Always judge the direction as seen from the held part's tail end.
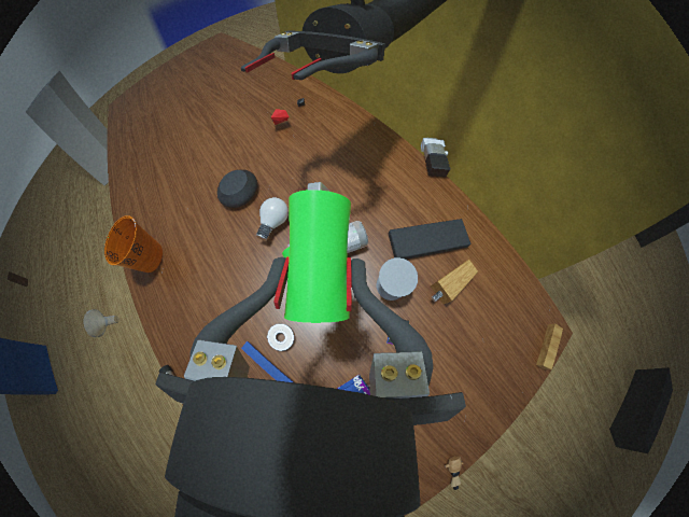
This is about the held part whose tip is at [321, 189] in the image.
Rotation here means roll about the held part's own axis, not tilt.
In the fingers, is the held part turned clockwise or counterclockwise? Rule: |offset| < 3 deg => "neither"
counterclockwise
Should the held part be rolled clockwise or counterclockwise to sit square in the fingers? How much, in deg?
17 deg clockwise
